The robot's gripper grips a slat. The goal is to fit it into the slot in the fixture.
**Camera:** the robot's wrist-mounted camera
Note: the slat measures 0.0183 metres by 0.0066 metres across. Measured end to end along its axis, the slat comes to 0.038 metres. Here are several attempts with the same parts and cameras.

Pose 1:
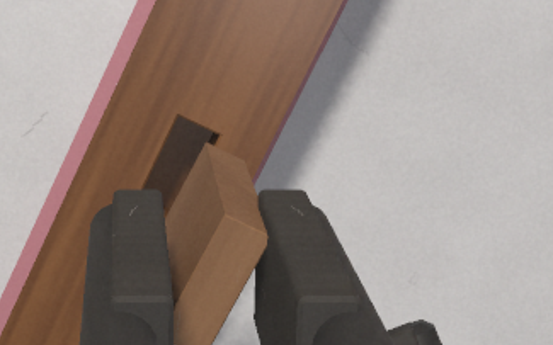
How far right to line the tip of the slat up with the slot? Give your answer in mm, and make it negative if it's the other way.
-4

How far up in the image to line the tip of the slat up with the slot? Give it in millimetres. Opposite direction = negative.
-3

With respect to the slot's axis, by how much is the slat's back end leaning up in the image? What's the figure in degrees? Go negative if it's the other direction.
-2

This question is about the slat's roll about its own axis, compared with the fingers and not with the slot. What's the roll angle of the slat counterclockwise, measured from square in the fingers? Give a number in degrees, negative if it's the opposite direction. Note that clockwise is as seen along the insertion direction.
-26

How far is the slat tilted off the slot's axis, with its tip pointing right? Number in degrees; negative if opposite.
-4

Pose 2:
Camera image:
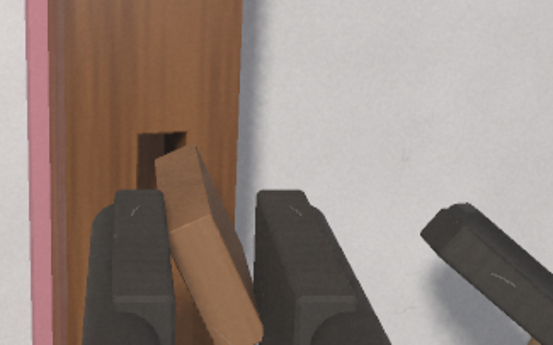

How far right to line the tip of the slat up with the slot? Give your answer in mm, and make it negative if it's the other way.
-2

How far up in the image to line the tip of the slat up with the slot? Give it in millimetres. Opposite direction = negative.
-3

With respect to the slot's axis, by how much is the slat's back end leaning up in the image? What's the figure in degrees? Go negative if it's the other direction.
3

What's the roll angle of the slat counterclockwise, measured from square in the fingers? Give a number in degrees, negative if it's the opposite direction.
25

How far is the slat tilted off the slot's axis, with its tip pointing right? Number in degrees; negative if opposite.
12
